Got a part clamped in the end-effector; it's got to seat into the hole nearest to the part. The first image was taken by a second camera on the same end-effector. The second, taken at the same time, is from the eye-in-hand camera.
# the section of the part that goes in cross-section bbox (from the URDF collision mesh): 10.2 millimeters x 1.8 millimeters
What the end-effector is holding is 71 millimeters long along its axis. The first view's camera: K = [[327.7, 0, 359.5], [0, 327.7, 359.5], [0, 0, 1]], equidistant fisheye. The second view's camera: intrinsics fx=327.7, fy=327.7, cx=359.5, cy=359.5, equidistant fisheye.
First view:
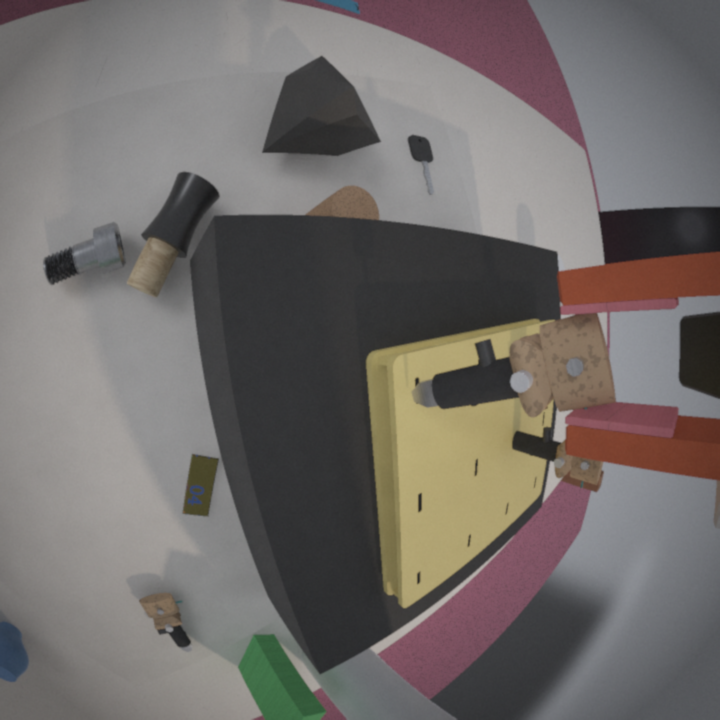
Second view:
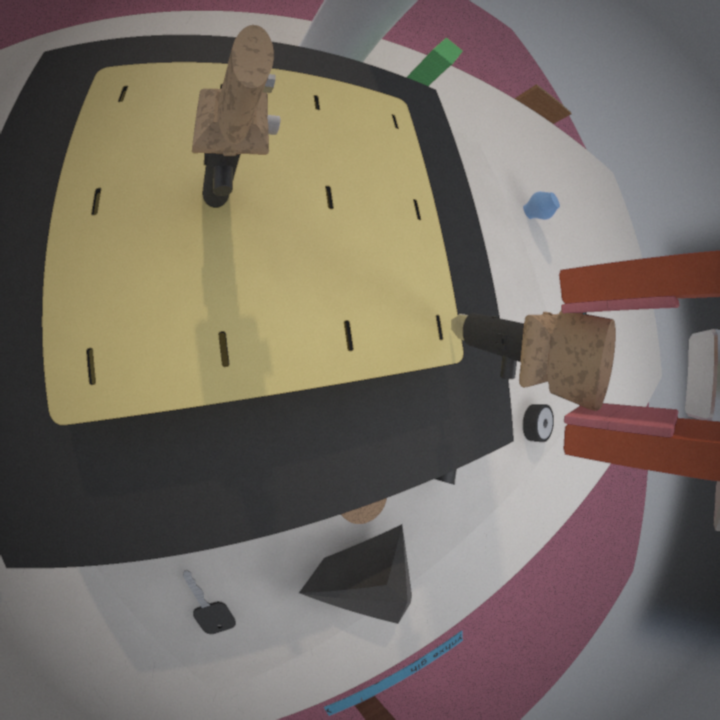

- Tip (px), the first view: (413, 396)
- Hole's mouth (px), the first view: (417, 390)
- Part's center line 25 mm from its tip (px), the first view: (468, 386)
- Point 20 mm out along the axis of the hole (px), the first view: (456, 400)
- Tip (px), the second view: (451, 324)
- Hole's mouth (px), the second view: (439, 327)
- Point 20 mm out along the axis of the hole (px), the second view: (474, 319)
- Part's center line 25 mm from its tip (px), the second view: (492, 334)
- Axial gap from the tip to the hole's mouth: 2.5 mm
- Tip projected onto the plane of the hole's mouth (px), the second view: (447, 325)
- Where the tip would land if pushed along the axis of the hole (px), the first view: (408, 395)
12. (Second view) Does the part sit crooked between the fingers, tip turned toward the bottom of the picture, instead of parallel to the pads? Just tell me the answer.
No
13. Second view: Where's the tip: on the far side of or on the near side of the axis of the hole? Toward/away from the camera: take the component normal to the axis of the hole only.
Far side
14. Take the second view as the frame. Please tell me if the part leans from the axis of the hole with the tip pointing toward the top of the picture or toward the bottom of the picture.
Up
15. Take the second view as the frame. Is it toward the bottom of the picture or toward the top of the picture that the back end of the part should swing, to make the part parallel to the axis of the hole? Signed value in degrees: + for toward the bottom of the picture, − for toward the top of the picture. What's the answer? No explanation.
-16
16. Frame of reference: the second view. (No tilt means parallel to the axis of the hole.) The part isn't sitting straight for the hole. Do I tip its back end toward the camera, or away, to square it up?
Away
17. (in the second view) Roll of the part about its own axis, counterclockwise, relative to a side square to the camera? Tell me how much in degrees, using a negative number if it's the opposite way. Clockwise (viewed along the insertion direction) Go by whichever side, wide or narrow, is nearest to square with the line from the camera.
14
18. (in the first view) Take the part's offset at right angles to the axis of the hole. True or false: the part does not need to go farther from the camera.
False
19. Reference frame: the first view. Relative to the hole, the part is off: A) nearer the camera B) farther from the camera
A
